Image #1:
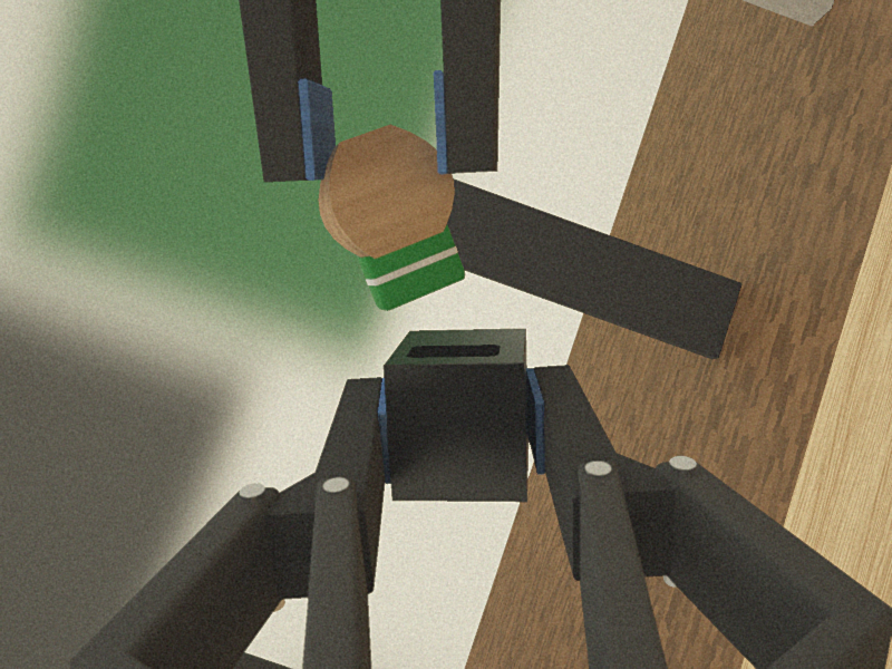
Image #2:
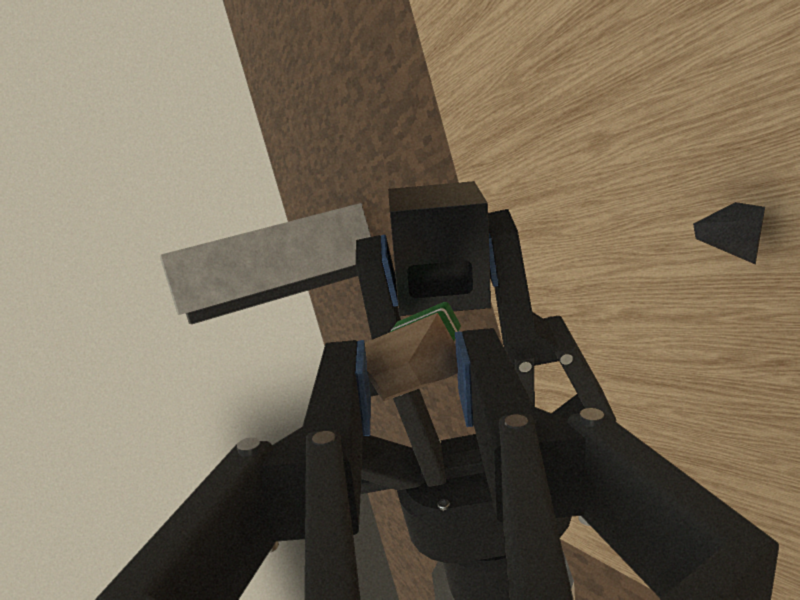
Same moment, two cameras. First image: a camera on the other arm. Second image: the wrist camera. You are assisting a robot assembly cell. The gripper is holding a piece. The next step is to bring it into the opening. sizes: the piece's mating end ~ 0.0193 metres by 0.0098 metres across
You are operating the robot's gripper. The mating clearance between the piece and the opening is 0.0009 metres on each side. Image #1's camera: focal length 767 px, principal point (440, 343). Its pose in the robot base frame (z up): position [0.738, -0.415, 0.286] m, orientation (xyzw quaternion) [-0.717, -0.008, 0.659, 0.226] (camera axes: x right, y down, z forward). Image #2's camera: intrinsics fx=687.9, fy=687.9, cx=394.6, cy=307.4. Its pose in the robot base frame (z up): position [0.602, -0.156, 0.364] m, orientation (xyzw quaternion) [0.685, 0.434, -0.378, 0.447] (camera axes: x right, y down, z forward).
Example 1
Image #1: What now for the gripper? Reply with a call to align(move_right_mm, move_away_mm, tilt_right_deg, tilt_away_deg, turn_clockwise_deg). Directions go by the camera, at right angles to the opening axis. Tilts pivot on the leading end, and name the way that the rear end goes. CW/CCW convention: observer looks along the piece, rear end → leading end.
align(6.5, 7.9, 18, -2, 25)
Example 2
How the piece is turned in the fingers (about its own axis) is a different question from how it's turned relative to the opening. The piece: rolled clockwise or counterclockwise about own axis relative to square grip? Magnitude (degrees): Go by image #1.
counterclockwise, 25 deg
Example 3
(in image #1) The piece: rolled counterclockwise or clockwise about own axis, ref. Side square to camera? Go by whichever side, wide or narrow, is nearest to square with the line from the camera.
counterclockwise
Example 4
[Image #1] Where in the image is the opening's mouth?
(454, 351)
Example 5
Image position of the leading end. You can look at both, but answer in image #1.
(422, 294)
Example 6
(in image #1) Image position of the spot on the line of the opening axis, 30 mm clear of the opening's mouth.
(448, 219)
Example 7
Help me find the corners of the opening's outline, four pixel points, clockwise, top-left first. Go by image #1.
(412, 346), (500, 344), (498, 356), (404, 357)
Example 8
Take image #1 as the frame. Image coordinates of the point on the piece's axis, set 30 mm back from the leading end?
(371, 160)
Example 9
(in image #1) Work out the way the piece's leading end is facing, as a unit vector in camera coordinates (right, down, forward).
[0.35, 0.92, 0.19]
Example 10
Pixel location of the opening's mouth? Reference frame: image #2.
(440, 279)
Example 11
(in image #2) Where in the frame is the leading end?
(428, 324)
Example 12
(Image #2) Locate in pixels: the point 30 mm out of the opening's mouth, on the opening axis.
(449, 315)
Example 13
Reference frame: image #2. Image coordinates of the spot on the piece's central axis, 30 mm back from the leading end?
(402, 370)
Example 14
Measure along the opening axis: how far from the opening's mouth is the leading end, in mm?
14.9 mm
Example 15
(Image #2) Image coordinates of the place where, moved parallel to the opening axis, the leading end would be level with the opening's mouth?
(425, 305)
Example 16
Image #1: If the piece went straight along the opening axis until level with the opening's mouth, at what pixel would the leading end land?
(425, 360)
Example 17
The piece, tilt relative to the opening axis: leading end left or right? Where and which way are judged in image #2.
right
